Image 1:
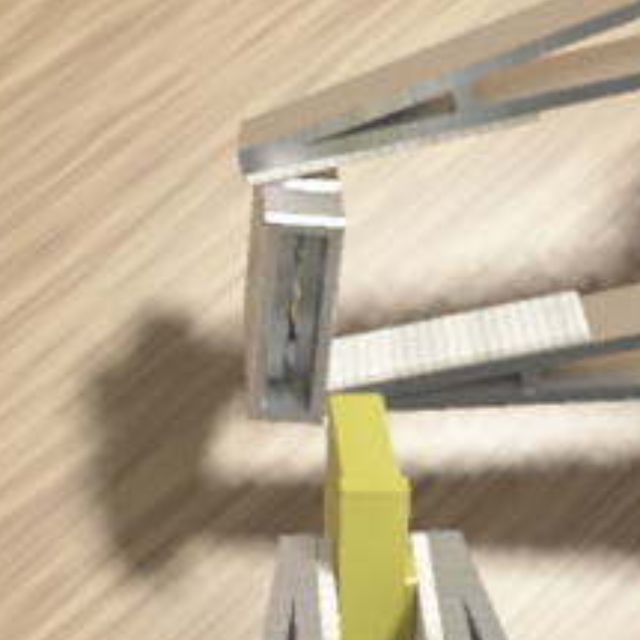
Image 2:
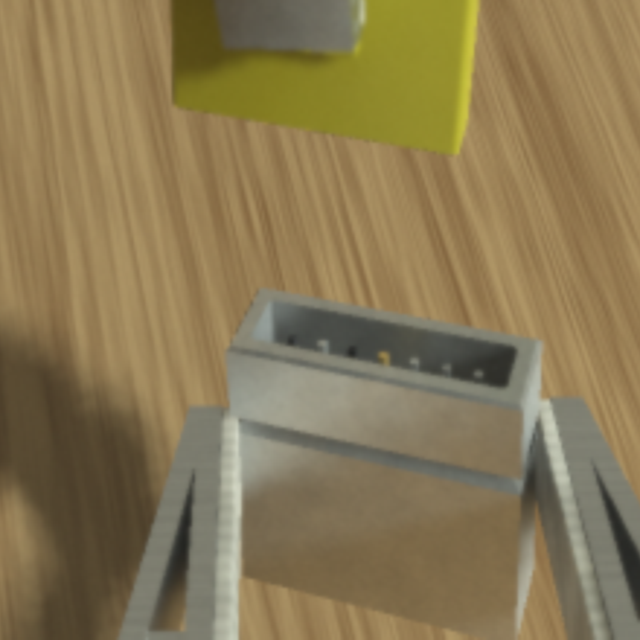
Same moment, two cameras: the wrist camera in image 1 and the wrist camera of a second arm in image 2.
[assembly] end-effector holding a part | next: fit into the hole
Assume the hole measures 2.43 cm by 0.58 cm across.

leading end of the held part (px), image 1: [351, 498]
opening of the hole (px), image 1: [295, 324]
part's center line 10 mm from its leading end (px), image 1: [361, 556]
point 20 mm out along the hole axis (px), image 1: [304, 422]
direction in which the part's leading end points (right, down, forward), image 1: [0.00, -0.27, 0.96]
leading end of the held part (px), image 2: [318, 114]
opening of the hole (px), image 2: [382, 342]
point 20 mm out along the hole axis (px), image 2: [379, 163]
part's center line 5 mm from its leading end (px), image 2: [320, 63]
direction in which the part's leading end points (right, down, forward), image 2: [-0.01, 0.88, 0.47]
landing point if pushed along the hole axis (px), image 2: [329, 369]
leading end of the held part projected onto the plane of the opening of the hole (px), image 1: [332, 354]

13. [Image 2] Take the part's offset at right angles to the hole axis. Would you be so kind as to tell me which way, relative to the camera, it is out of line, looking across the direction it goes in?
Toward the camera

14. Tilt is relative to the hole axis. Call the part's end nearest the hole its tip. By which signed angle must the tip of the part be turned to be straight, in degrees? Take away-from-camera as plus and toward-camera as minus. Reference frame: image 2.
-2°

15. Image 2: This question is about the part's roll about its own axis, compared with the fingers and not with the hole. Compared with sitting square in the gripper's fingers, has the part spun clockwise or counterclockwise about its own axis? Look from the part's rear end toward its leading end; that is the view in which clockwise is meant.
clockwise

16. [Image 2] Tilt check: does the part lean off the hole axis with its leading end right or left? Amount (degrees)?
4° left

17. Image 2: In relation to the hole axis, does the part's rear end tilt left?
no

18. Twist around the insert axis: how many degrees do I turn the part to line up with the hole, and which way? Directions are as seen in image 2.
4°, clockwise

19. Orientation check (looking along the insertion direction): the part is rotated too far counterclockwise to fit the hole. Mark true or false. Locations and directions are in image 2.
True

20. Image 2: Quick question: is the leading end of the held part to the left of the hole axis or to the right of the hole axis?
left

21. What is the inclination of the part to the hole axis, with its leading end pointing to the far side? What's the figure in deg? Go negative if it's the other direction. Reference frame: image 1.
4

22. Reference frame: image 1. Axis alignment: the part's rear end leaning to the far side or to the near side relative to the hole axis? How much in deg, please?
4° to the near side
